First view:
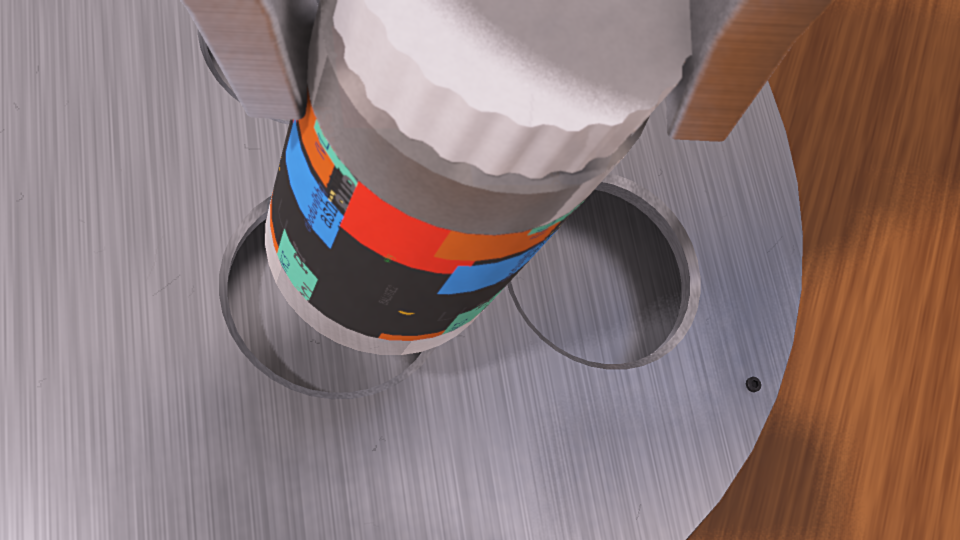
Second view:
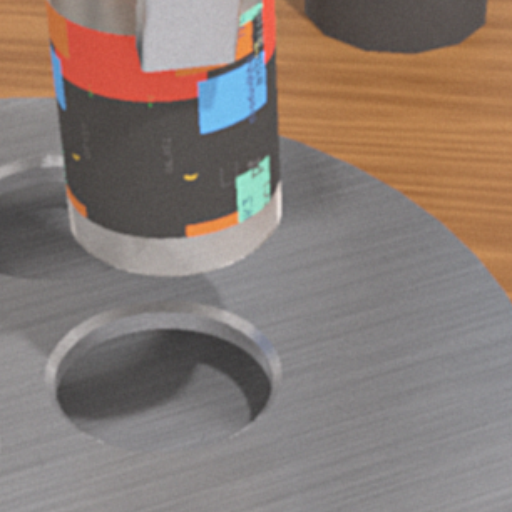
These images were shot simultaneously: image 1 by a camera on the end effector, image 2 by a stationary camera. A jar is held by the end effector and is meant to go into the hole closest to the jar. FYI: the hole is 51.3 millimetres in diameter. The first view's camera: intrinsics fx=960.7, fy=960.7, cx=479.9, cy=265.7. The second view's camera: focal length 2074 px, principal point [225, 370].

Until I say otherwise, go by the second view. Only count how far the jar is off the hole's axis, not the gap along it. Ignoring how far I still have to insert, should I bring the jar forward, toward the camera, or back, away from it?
I should bring it forward.
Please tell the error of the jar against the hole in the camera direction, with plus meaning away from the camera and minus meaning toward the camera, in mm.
+4.9 mm
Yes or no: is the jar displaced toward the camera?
No
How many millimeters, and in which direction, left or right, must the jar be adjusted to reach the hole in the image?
3.9 mm, left
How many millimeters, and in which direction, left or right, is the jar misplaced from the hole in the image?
3.9 mm, right
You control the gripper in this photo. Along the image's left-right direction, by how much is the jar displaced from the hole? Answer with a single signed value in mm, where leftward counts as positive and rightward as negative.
-3.9 mm
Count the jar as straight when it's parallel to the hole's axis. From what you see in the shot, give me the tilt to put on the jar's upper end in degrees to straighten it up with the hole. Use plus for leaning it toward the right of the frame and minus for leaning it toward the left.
2°
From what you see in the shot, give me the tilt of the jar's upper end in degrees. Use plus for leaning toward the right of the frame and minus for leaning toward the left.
-2°
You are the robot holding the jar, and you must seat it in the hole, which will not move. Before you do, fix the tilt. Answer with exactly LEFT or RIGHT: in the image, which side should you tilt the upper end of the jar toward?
RIGHT
